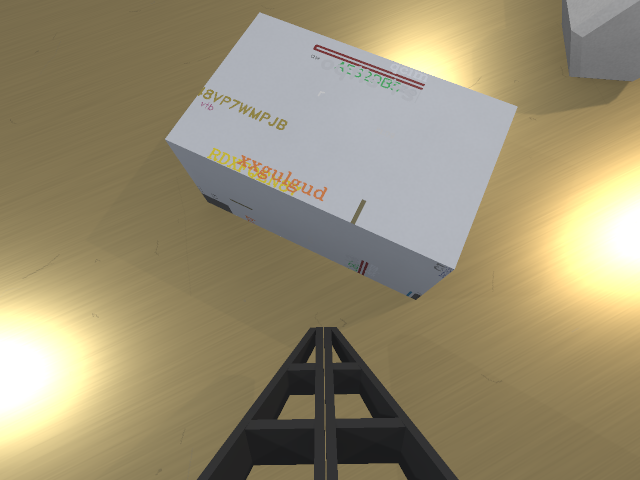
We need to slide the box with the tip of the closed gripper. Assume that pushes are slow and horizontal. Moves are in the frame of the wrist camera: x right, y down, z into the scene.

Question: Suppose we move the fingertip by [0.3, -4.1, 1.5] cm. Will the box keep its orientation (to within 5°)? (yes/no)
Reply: yes

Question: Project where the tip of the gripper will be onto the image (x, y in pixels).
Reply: [334, 175]

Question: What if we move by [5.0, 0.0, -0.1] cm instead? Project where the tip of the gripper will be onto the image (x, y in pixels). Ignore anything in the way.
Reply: [533, 335]

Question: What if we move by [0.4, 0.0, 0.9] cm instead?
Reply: [339, 325]

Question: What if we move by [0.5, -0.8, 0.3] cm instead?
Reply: [341, 297]
